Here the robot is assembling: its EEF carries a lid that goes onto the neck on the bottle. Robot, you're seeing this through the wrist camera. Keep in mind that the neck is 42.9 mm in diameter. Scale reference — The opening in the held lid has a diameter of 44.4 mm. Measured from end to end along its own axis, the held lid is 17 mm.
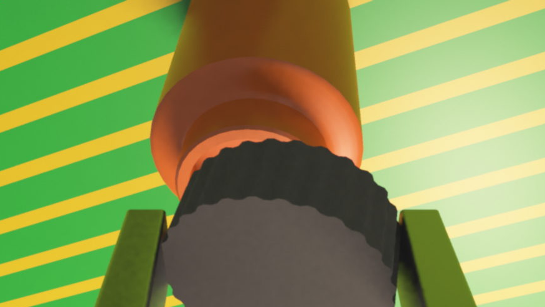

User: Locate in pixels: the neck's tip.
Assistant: (251, 190)
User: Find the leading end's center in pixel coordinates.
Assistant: (289, 224)
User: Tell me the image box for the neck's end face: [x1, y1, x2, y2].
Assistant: [177, 130, 326, 243]
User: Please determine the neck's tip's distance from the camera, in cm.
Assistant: 18.7 cm
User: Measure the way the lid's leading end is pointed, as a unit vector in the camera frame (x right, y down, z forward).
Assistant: [0.20, -0.65, 0.73]
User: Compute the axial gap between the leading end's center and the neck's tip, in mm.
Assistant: 31.9 mm
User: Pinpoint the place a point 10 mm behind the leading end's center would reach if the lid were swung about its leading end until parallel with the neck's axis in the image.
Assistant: (288, 257)
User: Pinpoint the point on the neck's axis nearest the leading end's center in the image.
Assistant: (242, 277)
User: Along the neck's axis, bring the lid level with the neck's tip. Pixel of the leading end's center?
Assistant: (292, 139)
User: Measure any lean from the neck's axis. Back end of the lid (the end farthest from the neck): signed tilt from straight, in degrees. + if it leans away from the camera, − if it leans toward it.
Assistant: 3°
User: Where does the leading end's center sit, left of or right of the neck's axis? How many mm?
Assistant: Right, 9.9 mm
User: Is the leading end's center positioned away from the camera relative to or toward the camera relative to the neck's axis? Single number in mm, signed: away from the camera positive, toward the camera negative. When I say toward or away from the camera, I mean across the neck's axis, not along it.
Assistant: -18.4
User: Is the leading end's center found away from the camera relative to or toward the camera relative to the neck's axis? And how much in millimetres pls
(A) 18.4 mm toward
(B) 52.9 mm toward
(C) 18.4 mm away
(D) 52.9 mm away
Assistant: A
